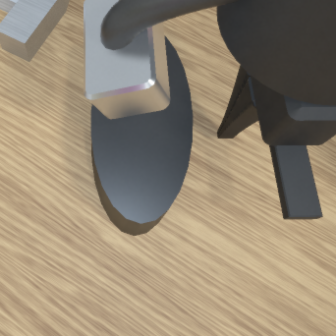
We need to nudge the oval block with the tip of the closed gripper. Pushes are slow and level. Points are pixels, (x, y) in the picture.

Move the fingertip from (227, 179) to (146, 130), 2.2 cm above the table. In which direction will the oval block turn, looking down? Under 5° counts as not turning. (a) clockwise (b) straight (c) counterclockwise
b
